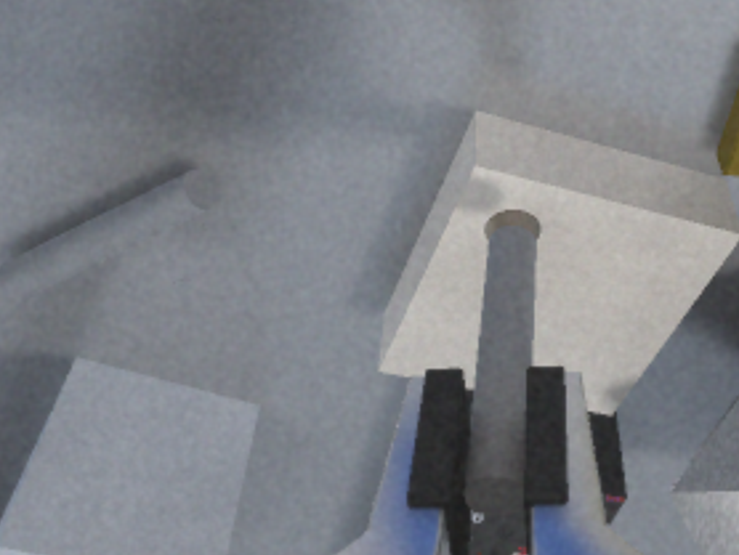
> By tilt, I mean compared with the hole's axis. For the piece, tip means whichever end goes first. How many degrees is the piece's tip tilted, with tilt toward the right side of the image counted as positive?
4°
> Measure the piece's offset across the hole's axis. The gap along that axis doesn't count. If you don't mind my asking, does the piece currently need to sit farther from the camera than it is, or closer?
farther
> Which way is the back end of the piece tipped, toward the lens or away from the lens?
Toward the lens
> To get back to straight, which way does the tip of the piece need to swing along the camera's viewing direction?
Toward the camera
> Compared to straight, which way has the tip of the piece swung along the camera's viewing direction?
Away from the camera
